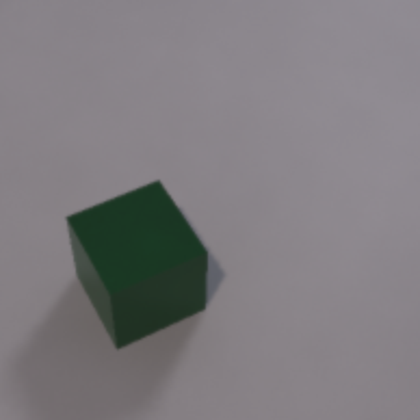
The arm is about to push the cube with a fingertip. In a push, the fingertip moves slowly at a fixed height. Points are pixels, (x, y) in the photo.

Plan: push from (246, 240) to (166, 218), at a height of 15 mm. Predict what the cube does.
It slides, and turns counterclockwise by about 25° (seen from above).
